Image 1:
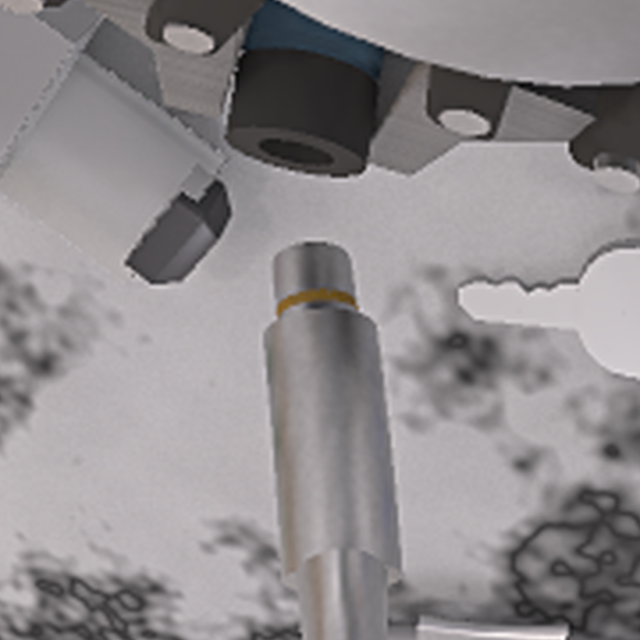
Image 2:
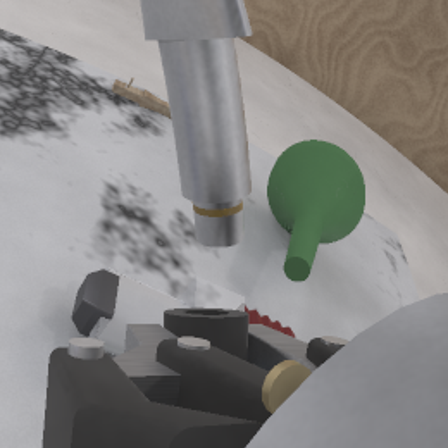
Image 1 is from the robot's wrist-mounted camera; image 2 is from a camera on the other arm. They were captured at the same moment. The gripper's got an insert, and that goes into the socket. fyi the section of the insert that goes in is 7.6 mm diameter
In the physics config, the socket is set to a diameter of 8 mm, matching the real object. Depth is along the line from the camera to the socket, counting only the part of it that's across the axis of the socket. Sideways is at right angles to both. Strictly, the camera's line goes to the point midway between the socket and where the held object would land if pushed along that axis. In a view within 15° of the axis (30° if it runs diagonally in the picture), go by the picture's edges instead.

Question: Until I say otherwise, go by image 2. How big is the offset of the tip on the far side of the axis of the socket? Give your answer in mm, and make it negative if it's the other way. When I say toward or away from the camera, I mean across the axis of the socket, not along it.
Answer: -8.6

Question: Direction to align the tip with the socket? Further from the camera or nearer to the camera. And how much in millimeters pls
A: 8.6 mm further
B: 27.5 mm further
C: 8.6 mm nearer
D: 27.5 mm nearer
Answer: A

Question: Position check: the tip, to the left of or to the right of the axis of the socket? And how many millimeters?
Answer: 2.3 mm right

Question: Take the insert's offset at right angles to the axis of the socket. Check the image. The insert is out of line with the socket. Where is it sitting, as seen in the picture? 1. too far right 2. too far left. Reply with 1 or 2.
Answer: 1

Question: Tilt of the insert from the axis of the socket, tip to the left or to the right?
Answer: right

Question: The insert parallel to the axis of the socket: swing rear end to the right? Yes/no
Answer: yes

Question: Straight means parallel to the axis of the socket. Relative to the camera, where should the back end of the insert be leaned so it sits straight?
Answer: Away from the camera

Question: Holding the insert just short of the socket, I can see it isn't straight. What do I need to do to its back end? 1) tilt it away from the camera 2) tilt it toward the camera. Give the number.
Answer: 1
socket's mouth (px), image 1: (295, 152)
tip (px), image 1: (310, 260)
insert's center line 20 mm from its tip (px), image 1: (334, 467)
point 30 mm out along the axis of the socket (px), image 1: (238, 443)
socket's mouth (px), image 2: (206, 312)
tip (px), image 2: (220, 237)
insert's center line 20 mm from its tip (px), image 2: (206, 106)
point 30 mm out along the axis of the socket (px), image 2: (201, 131)
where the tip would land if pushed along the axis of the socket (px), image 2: (220, 318)
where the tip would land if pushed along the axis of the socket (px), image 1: (332, 137)

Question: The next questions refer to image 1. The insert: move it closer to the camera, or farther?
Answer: Farther

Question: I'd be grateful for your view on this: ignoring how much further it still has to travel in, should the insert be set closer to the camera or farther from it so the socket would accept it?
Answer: farther
